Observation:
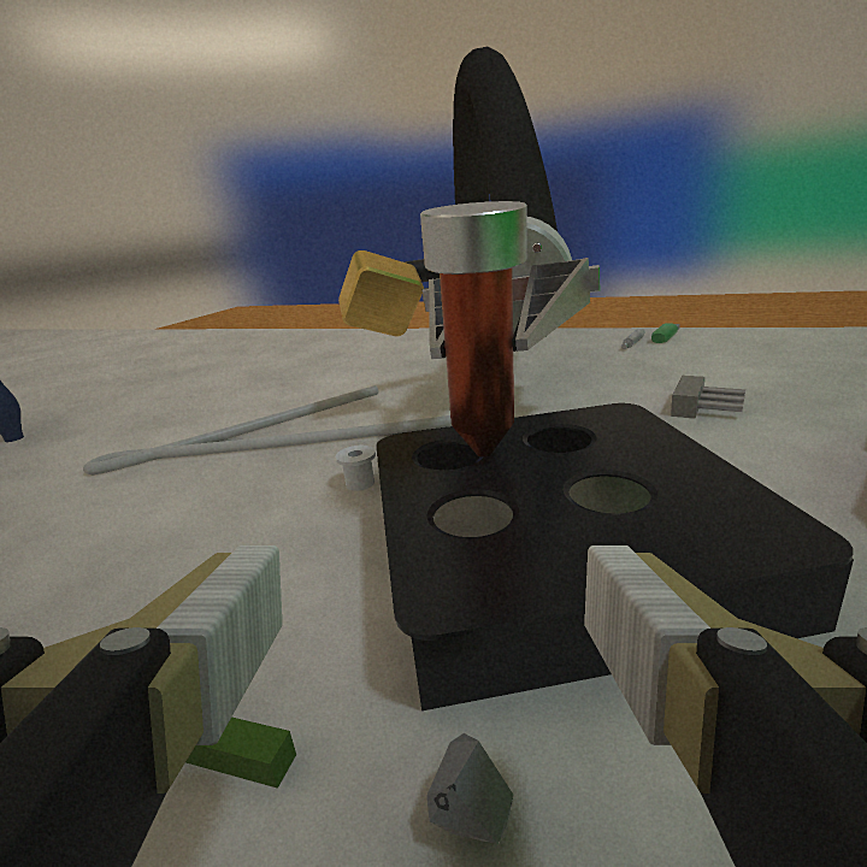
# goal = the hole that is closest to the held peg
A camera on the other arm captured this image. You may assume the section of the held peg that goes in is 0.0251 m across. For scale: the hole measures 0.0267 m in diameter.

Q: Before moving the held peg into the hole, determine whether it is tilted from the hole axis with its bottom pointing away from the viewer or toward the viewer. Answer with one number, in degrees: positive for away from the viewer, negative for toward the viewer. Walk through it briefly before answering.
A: Bottom at (484, 452)
50 mm back along its center line: (478, 335)
If it were straight, that would be at (476, 331)
The difference has a component of 2.9 px toward the viewer
At about 0.61 px/mm, that's 2.9 / 0.61 = 4.8 mm
Its back end leans asin(4.8 / 50) = 6° that way, so its bottom points away from the viewer
So: 6
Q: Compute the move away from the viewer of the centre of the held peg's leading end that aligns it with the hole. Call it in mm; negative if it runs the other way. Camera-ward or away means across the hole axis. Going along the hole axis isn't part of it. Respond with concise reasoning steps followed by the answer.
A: Bottom at (484, 452), hole at (448, 453)
Gap along the axis ≈ 0.5 mm
Pushed straight in, it lands at (484, 453)
Its miss has a component of 3.0 px toward the viewer
Scale that way ≈ 1.04 px/mm
Offset = 3.0 / 1.04 = 2.9 mm
So: 2.9
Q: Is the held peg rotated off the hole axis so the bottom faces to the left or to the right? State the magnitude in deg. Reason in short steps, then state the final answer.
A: Bottom at (484, 452)
50 mm back along its center line: (478, 335)
If it were straight, that would be at (476, 331)
The difference has a component of 1.4 px to the right
At about 2.72 px/mm, that's 1.4 / 2.72 = 0.5 mm
Its back end leans asin(0.5 / 50) = 1° that way, so its bottom points to the left
So: left, 1 degree
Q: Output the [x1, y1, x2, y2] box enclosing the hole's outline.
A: [416, 440, 480, 468]
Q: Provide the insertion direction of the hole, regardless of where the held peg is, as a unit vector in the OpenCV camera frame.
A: [0.09, 0.92, 0.39]
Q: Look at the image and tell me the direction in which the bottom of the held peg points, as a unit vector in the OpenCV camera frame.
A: [0.08, 0.88, 0.47]
